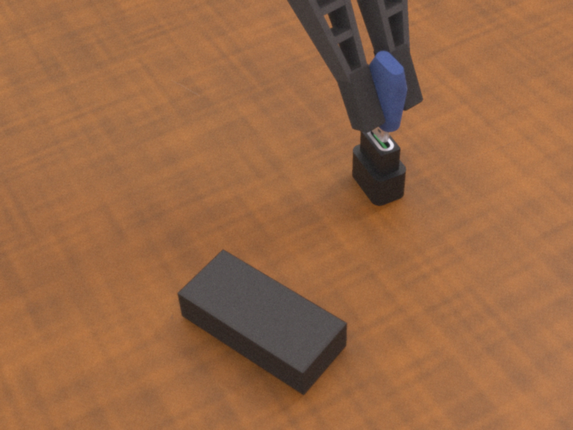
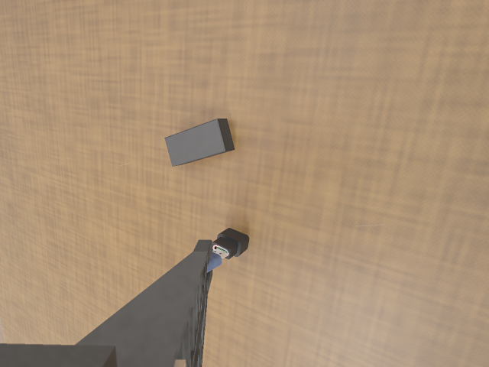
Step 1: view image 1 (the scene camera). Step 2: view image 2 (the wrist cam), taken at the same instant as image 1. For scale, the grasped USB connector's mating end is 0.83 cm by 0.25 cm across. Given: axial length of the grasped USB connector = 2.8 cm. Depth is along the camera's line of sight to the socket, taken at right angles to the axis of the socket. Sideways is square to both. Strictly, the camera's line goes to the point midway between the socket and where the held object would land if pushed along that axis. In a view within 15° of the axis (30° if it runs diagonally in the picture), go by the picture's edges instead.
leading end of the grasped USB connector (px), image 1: [377, 132]
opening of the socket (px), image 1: [380, 138]
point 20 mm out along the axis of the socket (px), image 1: [383, 83]
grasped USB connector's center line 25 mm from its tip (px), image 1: [388, 69]
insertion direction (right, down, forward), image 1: [0.03, 0.67, 0.74]
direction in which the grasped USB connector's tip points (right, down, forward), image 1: [-0.03, 0.57, 0.82]
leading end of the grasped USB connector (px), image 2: [221, 252]
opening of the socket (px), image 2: [220, 250]
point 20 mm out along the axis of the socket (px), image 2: [198, 266]
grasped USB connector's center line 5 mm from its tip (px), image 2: [215, 255]
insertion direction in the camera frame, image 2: [0.47, -0.18, 0.86]
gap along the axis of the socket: 1 mm
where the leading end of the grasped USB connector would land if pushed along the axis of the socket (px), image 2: [223, 251]
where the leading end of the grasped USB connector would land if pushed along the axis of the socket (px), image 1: [377, 135]

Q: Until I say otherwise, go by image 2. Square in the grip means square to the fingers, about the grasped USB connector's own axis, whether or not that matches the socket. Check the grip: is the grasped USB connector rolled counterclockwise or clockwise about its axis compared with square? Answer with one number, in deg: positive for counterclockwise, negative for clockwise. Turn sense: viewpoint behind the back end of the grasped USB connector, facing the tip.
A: -2.9

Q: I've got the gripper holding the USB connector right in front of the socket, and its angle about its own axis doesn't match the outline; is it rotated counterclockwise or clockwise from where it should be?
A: It's rotated 8.2° counterclockwise from where it should be.

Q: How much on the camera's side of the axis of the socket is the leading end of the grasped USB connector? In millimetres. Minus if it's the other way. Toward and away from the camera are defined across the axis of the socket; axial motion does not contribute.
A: 1

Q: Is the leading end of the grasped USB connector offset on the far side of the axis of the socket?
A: no

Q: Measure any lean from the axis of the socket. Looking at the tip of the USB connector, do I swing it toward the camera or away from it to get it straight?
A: Away

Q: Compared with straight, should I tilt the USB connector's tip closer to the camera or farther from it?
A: Farther from the camera.

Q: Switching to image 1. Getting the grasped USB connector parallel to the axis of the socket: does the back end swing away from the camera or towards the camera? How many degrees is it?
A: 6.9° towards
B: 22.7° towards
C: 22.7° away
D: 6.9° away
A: D

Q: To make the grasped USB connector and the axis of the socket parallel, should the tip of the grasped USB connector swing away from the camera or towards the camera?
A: towards

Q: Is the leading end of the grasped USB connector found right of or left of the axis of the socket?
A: left
